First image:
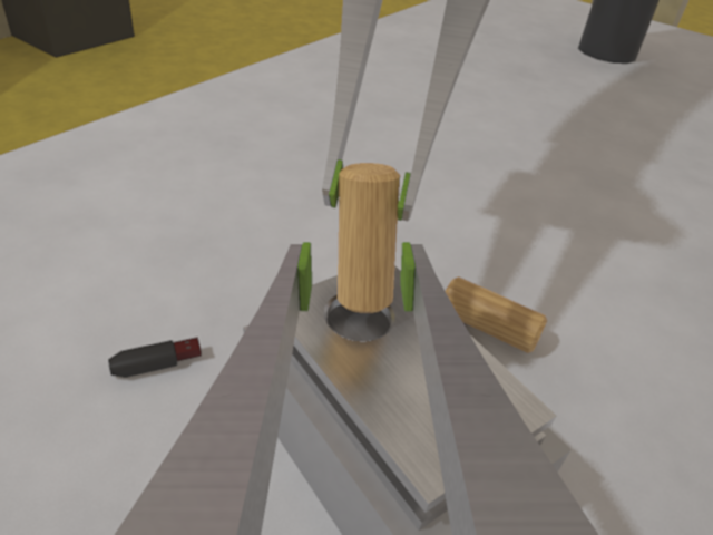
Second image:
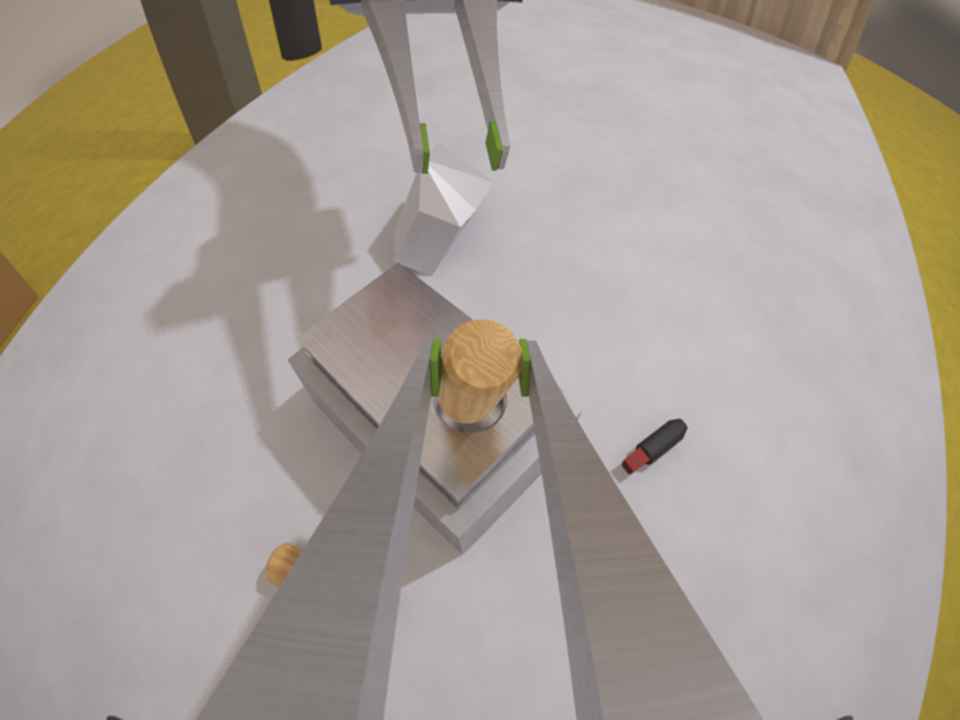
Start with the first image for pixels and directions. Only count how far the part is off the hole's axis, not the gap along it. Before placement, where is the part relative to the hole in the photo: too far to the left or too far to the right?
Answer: It's too far to the right.
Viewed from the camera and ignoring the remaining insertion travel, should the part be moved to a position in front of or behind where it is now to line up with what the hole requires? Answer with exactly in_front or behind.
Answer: in_front
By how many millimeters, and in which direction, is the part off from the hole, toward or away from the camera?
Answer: 1.3 mm away from the camera
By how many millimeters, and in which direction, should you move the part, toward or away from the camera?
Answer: 1.3 mm toward the camera
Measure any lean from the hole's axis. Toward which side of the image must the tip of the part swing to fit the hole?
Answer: Left
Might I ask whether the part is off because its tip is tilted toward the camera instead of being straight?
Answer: Yes
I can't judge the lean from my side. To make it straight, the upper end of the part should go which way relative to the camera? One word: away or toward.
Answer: toward
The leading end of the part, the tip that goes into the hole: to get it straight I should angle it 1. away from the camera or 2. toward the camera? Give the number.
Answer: 1
